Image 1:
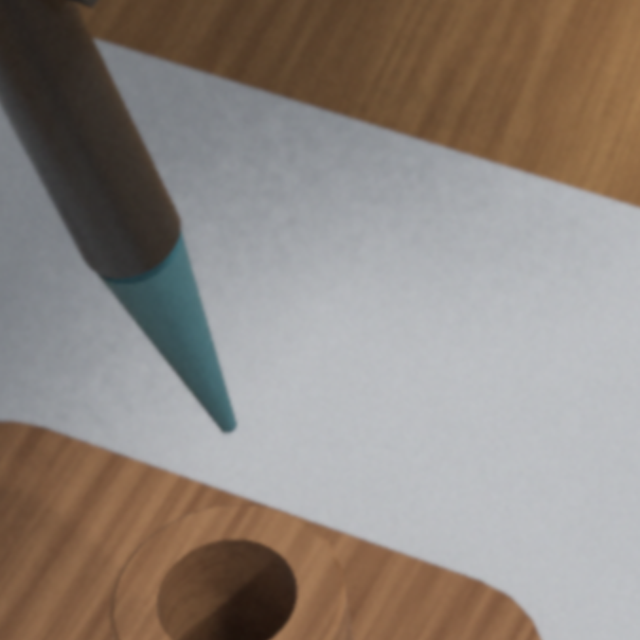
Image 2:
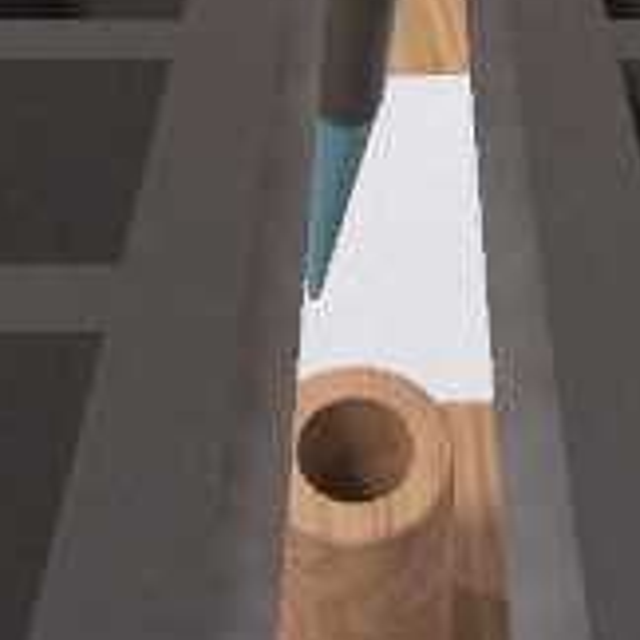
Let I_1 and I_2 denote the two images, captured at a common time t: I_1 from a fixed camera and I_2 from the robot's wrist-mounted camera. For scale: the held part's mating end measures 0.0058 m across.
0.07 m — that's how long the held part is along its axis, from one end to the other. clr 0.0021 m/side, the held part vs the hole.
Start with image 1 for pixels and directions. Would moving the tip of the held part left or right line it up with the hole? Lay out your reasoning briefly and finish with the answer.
Leading end at (228,426), hole at (227,597)
Gap along the axis ≈ 21.7 mm
Pushed straight in, it lands at (263,613)
Its miss has a component of 32.6 px right
Scale that way ≈ 14.33 px/mm
Offset = 32.6 / 14.33 = 2.3 mm
Answer: Left
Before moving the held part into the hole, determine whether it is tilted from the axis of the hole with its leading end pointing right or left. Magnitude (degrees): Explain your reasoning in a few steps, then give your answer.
Leading end at (228,426)
30 mm back along its center line: (85,146)
If it were straight, that would be at (171,115)
The difference has a component of 90.6 px left
At about 17.4 px/mm, that's 90.6 / 17.4 = 5.2 mm
Its tail end leans asin(5.2 / 30) = 10° that way, so its leading end points right
Answer: Right, 10 degrees
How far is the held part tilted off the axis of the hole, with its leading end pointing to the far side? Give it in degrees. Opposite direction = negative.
1
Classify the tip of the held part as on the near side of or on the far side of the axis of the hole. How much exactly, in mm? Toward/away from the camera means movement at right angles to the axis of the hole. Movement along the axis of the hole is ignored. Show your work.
Image 1: leading end at (228,426), hole at (227,597)
Image 2: leading end at (313,294), hole at (355,449)
Let g be the gap along the axis, d the offset away from image 1's camera, and s the offset to the right in image 1
s ≈ 2.3 mm
In image 1 it looks 10.8 mm out along the axis: 0.57 g + 0.82 d - 0.01 s = 10.8
In image 2 it looks 11.5 mm out along the axis: 0.52 g - 0.67 d - 0.53 s = 11.5
Solving: g = 21.9 mm, d = -2.0 mm
Answer: Near side, 2.0 mm
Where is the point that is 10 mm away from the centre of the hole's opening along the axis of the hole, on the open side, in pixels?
(210,514)
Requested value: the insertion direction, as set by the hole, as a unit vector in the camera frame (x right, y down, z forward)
[0.00, 0.70, 0.71]
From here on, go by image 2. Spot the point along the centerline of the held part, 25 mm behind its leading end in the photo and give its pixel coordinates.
(347,51)
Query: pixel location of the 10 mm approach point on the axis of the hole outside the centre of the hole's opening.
(353,381)
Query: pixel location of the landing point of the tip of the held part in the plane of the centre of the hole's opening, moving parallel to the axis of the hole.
(319,448)
